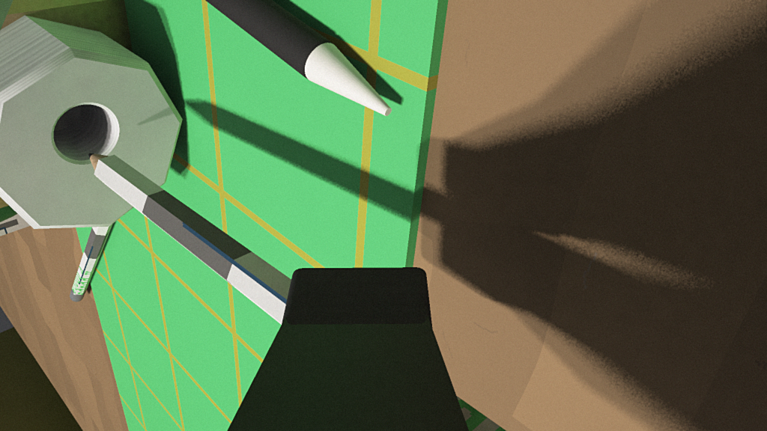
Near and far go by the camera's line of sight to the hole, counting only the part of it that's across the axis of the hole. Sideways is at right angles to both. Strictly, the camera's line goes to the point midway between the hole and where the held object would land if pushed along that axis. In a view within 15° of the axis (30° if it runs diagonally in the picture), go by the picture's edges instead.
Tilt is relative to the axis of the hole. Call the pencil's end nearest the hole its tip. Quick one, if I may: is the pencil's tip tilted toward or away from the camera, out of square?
Away
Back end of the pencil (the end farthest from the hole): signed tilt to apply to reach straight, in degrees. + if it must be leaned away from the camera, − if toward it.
7°
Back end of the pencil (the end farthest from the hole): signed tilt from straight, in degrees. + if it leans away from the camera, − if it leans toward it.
-7°
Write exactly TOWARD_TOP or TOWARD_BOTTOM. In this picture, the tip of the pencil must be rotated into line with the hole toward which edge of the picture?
TOWARD_TOP
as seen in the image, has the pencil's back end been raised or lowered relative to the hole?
it's been raised.
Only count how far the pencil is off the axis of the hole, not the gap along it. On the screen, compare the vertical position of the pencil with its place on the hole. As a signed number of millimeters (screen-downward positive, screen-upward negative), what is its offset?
+3.1 mm
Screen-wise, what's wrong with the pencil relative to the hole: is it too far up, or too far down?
It's too far down on the screen.
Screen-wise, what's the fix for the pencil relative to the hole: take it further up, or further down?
Take it further up on the screen.
